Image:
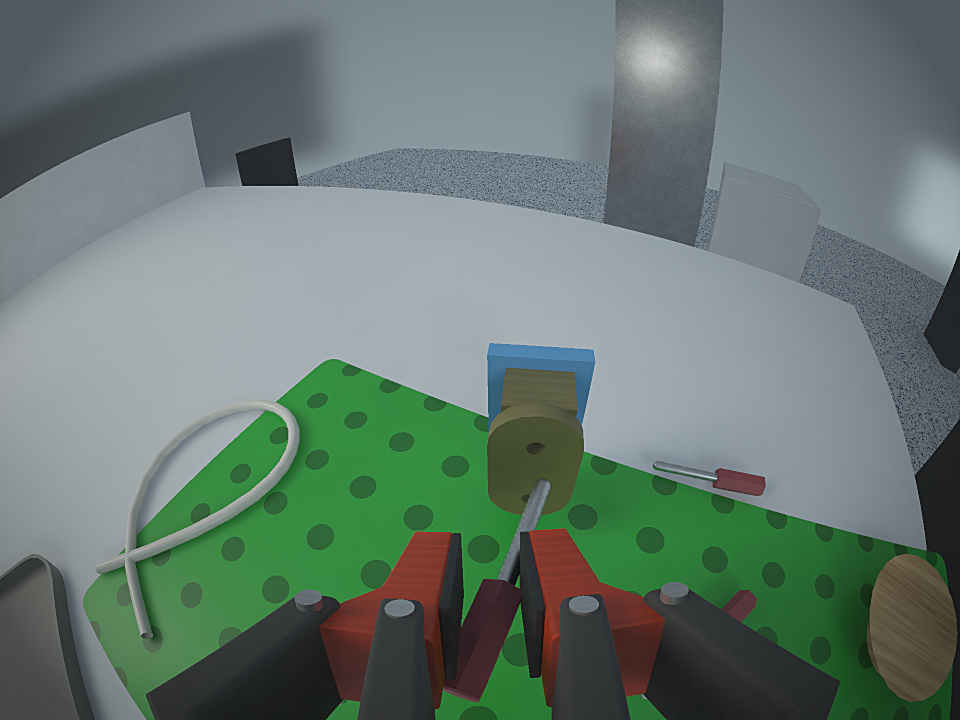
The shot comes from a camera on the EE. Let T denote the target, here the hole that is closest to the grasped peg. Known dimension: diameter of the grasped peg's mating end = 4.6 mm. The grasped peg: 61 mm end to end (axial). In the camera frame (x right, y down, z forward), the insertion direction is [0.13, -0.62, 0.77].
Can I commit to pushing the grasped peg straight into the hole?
Not yet. Swing the grasped peg's rear end 13 degrees to the right and 5 degrees further from the camera, pivoting on its tip. Shift the grasped peg 2.6 mm to the left. Then slide it straight in.
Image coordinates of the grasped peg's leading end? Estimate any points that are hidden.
(544, 480)
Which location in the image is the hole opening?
(536, 448)
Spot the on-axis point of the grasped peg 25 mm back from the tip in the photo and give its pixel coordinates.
(515, 556)
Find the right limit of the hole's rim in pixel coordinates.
(546, 449)
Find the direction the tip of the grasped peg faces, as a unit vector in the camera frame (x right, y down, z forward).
[0.37, -0.53, 0.76]
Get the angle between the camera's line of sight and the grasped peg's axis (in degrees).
52
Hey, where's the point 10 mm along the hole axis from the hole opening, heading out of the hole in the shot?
(534, 476)
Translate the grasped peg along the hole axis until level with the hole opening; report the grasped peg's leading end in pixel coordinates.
(545, 448)
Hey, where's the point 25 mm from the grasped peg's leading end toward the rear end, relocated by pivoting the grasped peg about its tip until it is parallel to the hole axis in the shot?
(539, 564)
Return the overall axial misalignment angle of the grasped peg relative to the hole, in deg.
14
